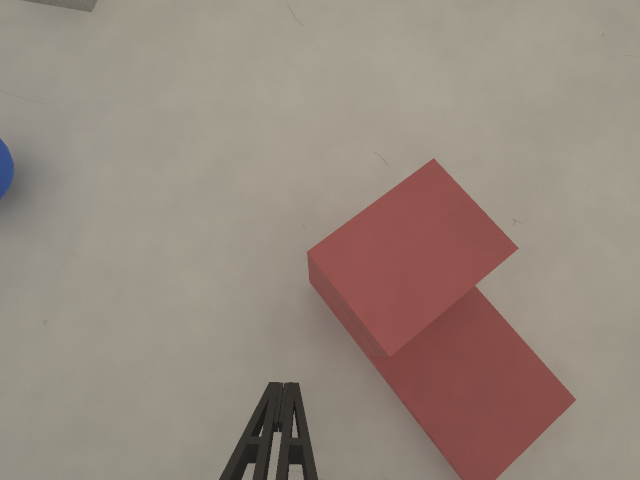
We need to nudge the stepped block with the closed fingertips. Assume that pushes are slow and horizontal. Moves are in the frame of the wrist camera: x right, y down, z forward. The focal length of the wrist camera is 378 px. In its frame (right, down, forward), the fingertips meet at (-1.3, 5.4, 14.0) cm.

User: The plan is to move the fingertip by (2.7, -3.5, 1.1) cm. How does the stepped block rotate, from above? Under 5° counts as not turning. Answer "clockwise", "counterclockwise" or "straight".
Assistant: clockwise
